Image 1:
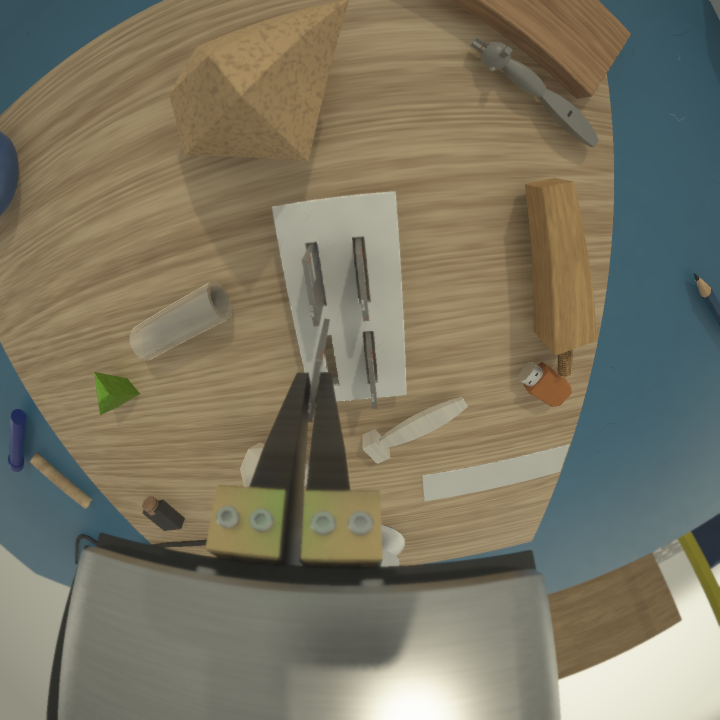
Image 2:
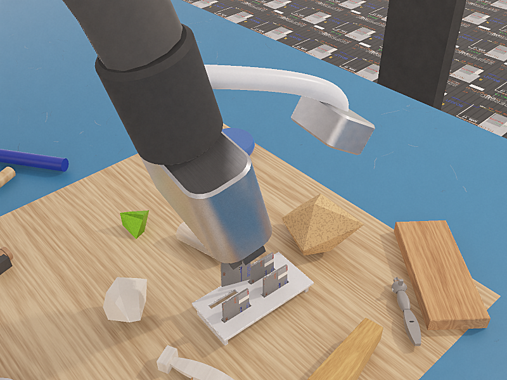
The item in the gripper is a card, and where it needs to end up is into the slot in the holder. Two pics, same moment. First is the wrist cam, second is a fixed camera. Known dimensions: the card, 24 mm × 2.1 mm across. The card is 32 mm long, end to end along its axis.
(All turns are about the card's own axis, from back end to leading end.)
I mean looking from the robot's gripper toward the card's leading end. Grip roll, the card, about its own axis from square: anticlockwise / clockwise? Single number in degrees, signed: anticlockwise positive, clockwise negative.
-12
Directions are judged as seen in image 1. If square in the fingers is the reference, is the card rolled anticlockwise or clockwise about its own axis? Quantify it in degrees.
clockwise, 12 degrees
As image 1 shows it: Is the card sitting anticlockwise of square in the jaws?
no
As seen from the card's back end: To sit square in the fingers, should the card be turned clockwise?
no
